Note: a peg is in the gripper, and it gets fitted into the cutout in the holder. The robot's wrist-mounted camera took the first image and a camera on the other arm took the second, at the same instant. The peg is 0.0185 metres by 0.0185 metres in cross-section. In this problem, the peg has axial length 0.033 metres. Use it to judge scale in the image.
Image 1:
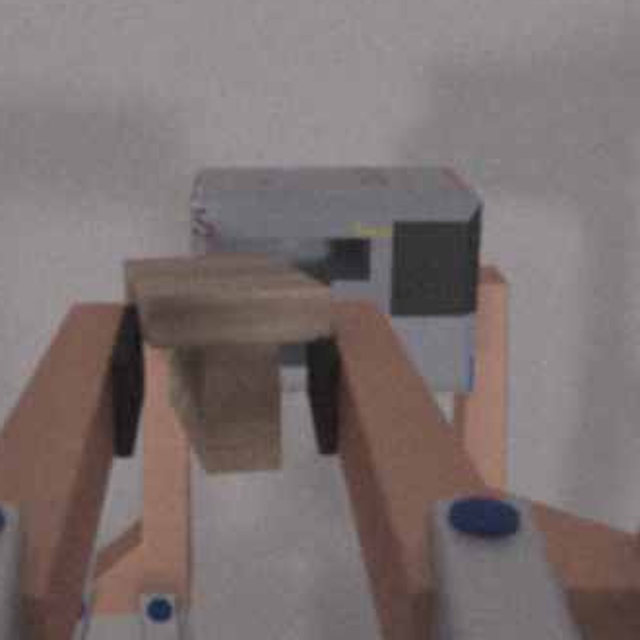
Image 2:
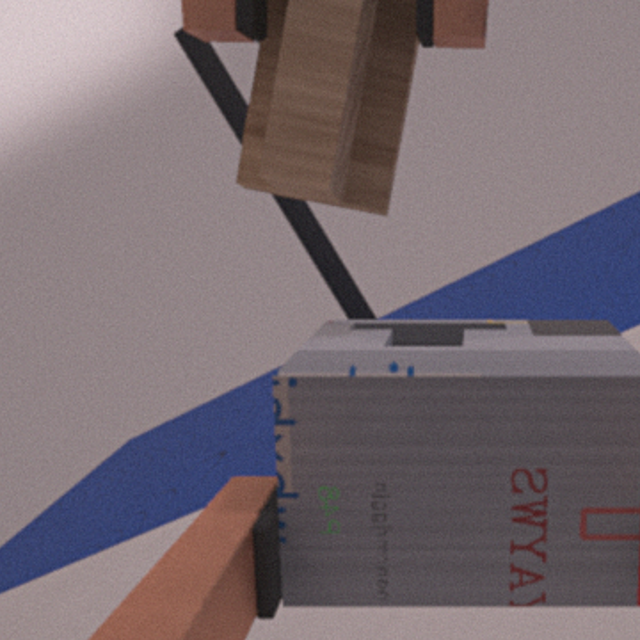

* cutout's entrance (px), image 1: (301, 303)
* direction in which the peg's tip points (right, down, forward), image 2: [-0.19, 0.98, 0.08]
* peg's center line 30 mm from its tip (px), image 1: (237, 376)
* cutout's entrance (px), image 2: (426, 333)

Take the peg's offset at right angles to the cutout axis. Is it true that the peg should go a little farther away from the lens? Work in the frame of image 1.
Yes

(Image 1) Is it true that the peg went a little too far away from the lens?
No
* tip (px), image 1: (196, 327)
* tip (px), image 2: (305, 192)
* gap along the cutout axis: 16.6 mm
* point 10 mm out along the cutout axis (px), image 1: (304, 325)

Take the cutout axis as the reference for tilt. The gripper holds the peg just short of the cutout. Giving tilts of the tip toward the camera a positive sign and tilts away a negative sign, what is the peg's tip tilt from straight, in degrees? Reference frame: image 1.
-9°

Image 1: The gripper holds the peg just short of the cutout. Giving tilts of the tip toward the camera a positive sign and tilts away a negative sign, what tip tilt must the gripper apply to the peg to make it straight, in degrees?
+9°

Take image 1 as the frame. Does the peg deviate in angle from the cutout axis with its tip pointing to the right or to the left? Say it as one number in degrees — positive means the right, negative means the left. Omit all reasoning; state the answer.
-11

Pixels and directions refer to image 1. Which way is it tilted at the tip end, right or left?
left
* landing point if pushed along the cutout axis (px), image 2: (310, 331)
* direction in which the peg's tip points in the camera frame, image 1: [-0.18, -0.10, 0.98]
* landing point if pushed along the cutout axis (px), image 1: (202, 290)
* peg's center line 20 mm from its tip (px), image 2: (335, 22)
